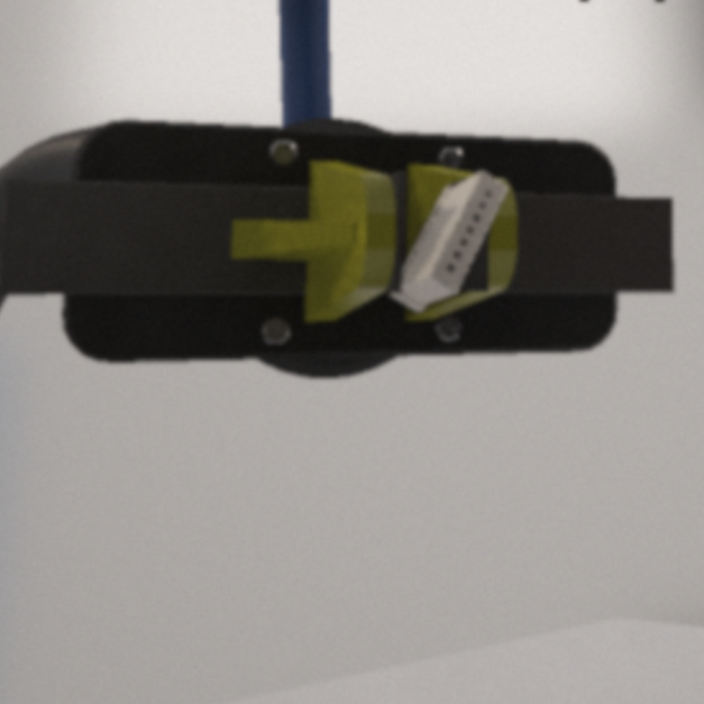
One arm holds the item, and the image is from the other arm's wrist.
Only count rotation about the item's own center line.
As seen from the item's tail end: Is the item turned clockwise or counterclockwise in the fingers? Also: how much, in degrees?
29° counterclockwise
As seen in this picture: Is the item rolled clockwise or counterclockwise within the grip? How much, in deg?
29° clockwise
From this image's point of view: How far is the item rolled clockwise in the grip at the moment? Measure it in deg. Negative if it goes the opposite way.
29
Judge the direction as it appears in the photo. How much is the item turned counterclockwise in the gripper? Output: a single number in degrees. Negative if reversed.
-29
